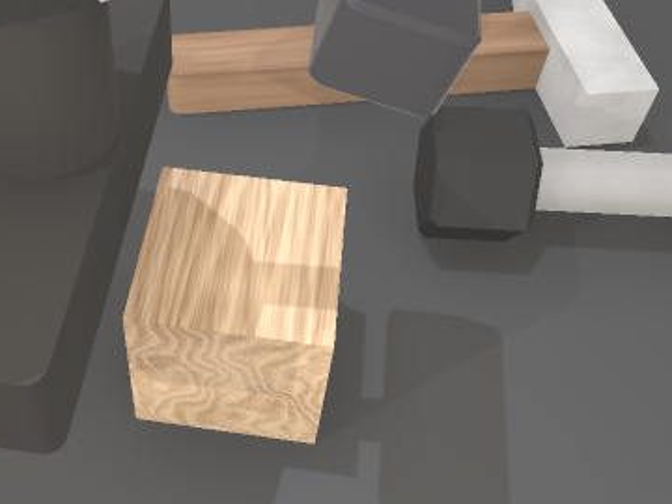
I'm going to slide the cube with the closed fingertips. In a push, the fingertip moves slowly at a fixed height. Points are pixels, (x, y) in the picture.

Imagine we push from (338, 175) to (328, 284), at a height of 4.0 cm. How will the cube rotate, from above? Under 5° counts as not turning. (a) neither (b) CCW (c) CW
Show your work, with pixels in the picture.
In the picture, it goes mostly down.
The center of mass is at (239, 306). Projected to the push's height, it's at (239, 289).
The push's line passes right of the center of mass.
Pushing down, right of the center of mass, turns it clockwise.
Answer: c
